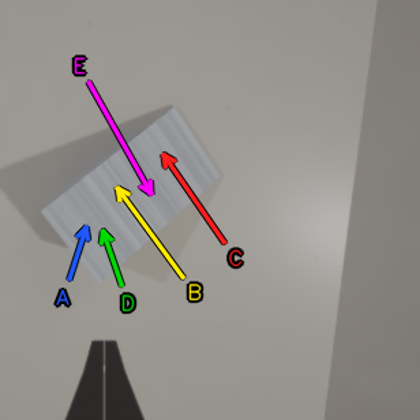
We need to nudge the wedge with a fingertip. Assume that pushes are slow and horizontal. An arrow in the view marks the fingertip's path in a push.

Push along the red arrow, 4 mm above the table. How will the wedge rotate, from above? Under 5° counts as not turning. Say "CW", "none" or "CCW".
CCW
